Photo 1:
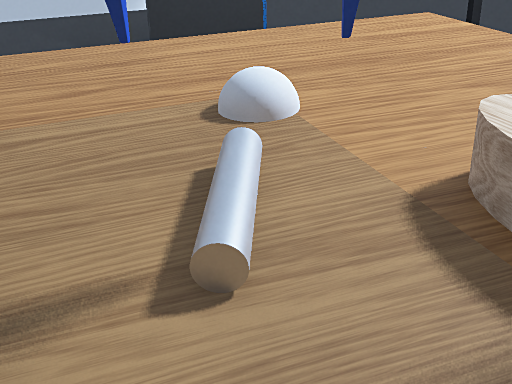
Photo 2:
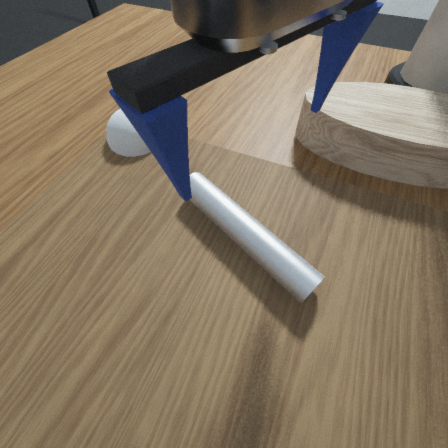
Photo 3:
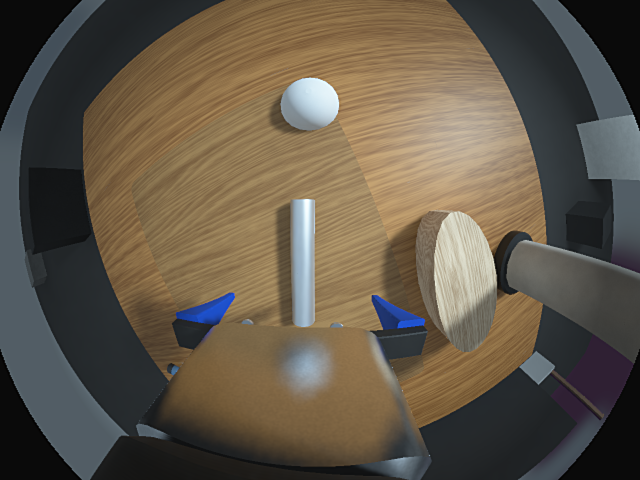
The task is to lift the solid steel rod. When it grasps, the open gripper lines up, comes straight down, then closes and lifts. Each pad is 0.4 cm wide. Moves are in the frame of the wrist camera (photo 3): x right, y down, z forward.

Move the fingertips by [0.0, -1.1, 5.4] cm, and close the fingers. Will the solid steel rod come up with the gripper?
No.

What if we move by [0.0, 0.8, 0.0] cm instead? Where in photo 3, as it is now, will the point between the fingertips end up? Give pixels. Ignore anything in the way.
[301, 310]

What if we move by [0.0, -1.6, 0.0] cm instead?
[301, 273]

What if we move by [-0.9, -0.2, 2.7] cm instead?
[292, 285]

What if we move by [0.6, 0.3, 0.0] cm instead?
[311, 303]

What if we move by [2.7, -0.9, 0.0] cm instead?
[345, 284]

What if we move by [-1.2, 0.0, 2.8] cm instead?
[288, 288]

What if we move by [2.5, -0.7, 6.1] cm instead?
[335, 273]
